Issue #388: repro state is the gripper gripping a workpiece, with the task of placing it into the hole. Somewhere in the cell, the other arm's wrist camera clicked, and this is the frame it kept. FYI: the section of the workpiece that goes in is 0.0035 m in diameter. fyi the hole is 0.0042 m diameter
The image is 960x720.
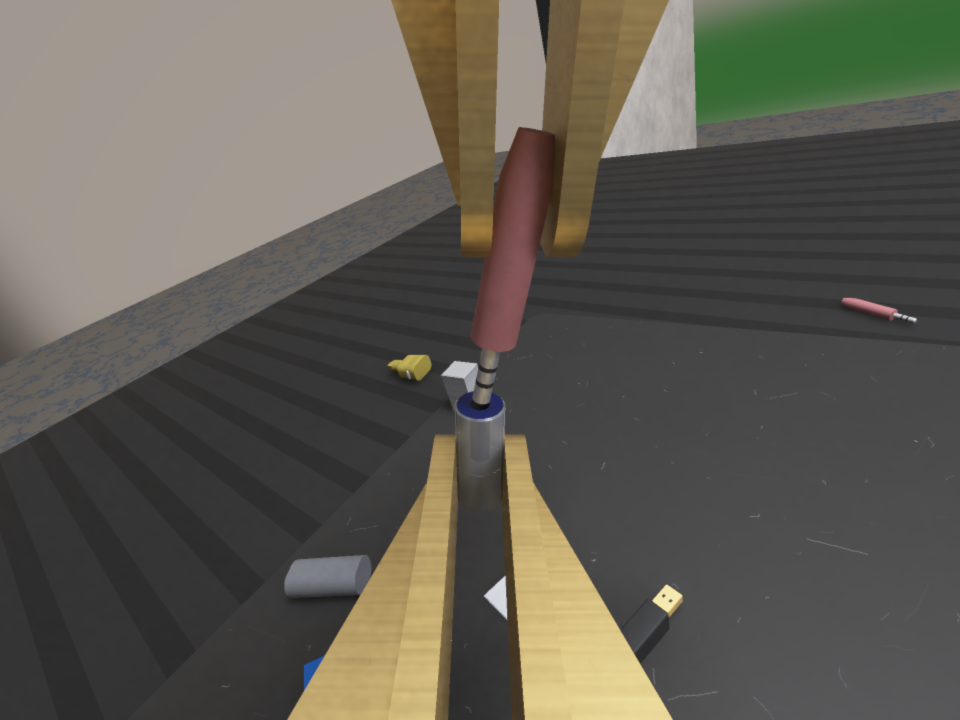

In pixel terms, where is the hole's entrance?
(480, 404)

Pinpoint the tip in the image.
(480, 400)

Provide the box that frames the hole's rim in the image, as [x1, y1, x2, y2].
[469, 398, 490, 410]

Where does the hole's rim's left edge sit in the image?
(469, 404)

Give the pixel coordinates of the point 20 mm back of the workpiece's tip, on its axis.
(499, 310)

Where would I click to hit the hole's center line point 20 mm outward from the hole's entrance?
(480, 317)

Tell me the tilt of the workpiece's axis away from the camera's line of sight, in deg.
55

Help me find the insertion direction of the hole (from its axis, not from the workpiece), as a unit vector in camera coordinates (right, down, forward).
[0.00, 0.85, 0.52]

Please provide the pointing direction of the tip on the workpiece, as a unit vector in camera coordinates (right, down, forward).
[-0.17, 0.84, 0.51]

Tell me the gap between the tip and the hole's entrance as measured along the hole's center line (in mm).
3

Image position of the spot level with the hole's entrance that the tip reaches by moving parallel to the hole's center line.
(480, 413)

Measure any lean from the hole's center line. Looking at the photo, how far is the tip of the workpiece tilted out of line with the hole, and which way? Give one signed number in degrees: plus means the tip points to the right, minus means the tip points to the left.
-10°

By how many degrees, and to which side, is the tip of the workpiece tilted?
10° to the left

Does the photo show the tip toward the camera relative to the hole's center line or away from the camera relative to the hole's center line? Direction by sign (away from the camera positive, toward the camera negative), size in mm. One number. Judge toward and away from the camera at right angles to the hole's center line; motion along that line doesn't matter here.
-3

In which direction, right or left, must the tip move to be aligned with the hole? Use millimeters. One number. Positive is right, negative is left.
0

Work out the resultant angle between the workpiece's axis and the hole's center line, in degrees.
10
